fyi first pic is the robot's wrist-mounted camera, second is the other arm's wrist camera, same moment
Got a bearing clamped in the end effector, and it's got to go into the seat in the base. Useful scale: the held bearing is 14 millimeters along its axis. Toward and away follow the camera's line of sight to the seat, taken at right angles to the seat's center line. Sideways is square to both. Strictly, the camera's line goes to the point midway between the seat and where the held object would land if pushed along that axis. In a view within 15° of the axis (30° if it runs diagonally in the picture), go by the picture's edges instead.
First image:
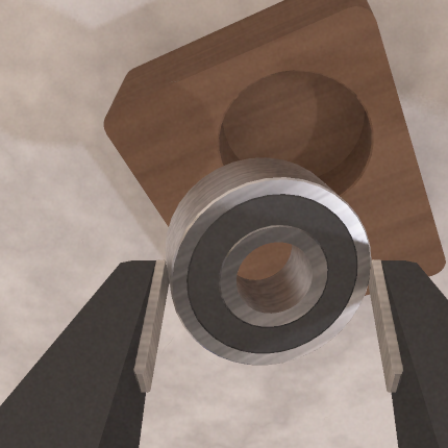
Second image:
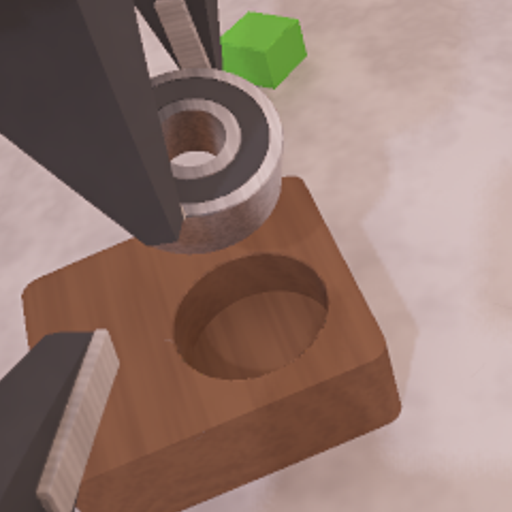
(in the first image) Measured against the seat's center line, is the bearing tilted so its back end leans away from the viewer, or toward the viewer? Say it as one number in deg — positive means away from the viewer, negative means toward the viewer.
-15.5
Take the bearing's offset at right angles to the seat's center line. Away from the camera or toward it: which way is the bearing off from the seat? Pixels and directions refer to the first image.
away
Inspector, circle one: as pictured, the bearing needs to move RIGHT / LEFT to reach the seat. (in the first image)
Right
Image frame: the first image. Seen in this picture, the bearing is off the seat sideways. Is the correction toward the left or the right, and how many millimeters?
Toward the right, 8.1 mm
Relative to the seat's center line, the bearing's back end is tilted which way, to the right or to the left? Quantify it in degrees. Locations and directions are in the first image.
right, 13.4 degrees
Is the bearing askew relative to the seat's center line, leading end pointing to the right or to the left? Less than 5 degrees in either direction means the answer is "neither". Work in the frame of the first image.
left
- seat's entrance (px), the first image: (295, 147)
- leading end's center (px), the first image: (258, 248)
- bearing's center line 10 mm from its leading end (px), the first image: (270, 270)
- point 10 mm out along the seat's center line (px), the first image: (296, 169)
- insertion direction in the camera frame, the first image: [0.00, -0.65, 0.76]
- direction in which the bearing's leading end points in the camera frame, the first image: [-0.22, -0.40, 0.89]
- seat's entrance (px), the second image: (248, 312)
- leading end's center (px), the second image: (194, 178)
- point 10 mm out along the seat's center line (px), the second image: (236, 282)
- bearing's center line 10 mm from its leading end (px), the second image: (192, 148)
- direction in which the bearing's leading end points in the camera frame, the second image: [-0.19, 0.41, 0.89]
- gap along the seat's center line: 32.8 mm
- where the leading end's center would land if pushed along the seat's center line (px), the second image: (237, 285)
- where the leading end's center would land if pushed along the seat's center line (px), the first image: (260, 160)
